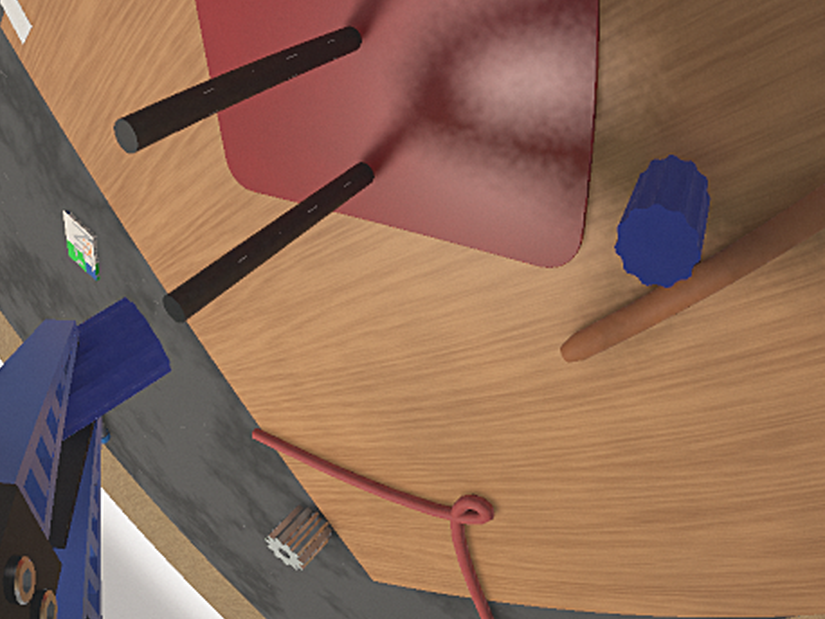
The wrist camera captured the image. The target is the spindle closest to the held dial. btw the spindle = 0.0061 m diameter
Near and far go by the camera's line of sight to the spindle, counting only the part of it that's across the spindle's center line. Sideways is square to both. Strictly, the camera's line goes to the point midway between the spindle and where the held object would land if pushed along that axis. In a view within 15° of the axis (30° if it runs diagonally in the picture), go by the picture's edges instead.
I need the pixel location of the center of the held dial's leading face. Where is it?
[147, 334]
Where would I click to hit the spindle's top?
[173, 309]
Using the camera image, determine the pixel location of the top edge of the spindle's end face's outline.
[164, 296]
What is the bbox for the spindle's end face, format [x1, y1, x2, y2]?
[162, 295, 184, 323]
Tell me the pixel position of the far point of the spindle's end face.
[167, 313]
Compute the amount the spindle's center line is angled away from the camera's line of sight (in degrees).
64°
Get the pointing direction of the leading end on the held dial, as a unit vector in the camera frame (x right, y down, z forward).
[0.79, -0.49, 0.37]
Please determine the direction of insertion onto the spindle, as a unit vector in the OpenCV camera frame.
[0.65, -0.48, 0.58]
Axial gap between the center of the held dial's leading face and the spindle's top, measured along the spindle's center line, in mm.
7 mm
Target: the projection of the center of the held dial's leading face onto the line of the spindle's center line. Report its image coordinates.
[143, 331]
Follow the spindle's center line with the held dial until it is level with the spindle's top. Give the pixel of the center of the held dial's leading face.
[177, 312]
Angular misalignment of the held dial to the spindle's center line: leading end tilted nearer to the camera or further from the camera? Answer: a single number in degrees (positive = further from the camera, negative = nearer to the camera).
-14
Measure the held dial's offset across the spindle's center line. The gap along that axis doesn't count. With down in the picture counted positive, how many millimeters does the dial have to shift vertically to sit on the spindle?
-1 mm
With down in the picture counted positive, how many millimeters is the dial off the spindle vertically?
1 mm
